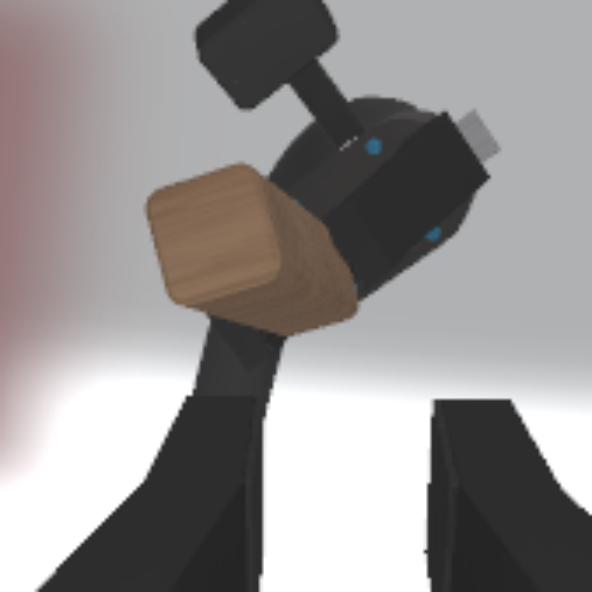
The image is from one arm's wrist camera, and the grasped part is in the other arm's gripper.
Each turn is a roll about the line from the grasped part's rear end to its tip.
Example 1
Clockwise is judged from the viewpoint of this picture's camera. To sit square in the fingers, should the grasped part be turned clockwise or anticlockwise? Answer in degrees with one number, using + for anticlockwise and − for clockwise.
17

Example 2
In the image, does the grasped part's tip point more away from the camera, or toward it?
Toward
